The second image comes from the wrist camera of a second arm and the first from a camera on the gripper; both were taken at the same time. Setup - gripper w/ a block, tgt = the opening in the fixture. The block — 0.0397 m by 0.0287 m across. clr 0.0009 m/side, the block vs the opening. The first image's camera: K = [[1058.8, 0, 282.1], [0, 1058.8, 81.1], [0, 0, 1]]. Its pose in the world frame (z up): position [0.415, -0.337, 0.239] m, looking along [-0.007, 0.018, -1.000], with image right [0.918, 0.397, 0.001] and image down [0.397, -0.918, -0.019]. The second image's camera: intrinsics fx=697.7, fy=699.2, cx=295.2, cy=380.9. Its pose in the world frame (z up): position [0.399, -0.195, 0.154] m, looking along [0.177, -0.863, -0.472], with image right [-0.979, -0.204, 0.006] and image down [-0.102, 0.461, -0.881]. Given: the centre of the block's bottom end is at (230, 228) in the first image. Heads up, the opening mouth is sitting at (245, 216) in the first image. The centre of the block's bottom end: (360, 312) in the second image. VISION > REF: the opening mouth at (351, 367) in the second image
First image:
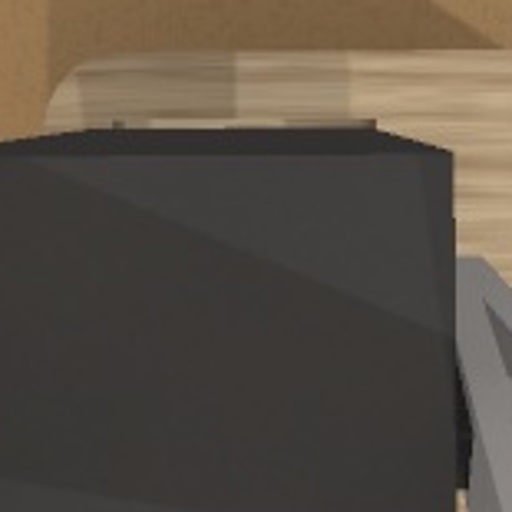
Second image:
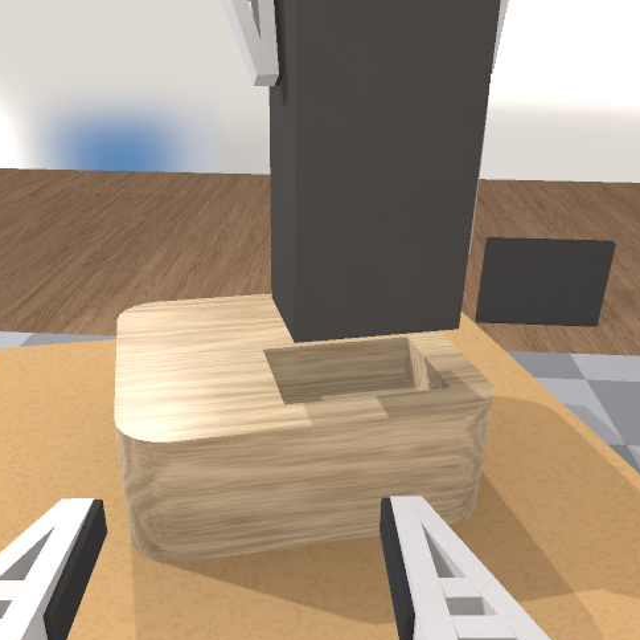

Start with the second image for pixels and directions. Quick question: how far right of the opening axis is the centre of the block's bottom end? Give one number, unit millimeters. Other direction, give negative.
+1.4

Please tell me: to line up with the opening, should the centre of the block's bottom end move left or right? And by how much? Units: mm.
Left, 1.4 mm

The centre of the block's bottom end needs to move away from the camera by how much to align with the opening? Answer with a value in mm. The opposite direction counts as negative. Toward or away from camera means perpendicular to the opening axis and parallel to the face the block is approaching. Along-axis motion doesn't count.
-0.6

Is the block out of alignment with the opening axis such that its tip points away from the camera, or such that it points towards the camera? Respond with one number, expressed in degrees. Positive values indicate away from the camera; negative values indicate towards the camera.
0

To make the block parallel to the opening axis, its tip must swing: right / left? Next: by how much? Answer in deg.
0°

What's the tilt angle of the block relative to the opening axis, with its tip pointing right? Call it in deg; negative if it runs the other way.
0
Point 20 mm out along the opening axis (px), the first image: (240, 232)
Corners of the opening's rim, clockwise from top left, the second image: (262, 349), (407, 336), (450, 387), (284, 404)
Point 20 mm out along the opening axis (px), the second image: (355, 294)
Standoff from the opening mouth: 15.1 mm
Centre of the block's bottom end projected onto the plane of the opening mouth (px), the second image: (357, 366)
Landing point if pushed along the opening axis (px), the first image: (235, 217)
